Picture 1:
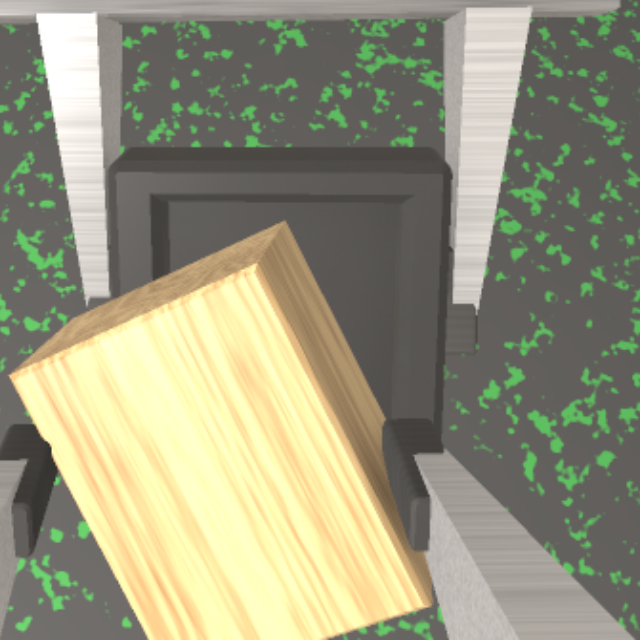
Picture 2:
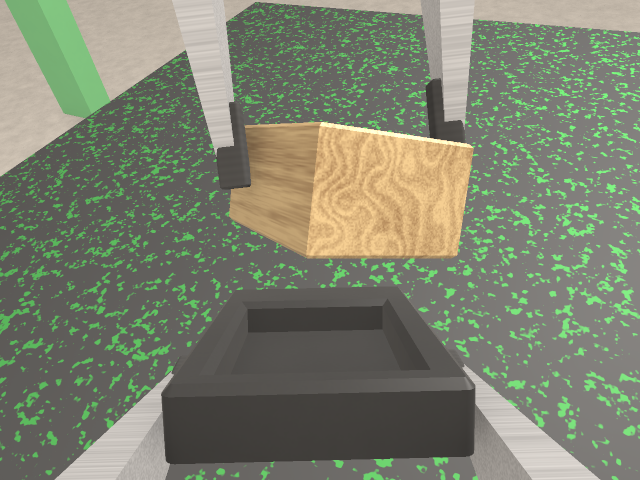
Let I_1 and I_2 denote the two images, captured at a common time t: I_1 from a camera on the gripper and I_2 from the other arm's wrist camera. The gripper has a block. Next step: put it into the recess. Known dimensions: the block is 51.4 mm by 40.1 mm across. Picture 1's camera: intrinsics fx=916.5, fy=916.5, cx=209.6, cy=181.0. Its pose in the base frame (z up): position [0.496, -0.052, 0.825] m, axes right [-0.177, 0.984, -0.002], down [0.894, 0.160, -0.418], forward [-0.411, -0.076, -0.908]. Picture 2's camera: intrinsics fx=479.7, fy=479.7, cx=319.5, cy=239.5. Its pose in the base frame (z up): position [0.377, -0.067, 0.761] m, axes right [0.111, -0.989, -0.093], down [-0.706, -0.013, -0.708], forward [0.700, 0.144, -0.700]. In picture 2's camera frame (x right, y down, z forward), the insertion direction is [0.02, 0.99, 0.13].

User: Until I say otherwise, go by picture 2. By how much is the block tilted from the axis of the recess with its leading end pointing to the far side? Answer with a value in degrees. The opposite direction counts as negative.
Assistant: 2
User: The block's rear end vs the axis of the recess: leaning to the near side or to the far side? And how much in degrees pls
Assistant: 2° to the near side
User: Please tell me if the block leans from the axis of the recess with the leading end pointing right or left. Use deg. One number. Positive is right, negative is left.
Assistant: -7
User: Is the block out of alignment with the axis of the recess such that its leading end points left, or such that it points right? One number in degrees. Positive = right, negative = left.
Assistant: -7
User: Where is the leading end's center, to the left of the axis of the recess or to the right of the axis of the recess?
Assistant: right
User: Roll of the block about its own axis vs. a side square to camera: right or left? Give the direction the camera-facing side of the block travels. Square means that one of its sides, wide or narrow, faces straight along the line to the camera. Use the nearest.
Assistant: right
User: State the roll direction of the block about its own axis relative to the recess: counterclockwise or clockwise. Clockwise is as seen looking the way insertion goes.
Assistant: counterclockwise
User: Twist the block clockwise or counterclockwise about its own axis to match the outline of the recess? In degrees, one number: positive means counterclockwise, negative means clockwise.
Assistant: -27
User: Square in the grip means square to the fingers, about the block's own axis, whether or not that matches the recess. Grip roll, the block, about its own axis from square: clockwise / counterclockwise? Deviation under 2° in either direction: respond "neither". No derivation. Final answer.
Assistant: counterclockwise
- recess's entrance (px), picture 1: (280, 347)
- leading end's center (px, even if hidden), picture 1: (247, 408)
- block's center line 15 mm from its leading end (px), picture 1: (229, 449)
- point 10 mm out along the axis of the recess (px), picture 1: (279, 369)
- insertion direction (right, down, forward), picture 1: [0.10, -0.21, 0.97]
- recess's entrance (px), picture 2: (314, 328)
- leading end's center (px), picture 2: (331, 237)
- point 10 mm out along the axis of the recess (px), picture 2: (314, 291)
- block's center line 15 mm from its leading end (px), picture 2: (337, 180)
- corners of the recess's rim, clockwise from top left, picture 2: (247, 303), (382, 300), (419, 366), (210, 371)
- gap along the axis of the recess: 24.5 mm
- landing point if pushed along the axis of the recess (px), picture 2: (332, 326)
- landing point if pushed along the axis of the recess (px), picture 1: (255, 349)
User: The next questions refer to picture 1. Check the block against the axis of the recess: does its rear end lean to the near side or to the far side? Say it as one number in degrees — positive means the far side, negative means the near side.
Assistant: -1
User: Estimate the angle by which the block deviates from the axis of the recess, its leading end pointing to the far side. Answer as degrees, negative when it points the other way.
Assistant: 1
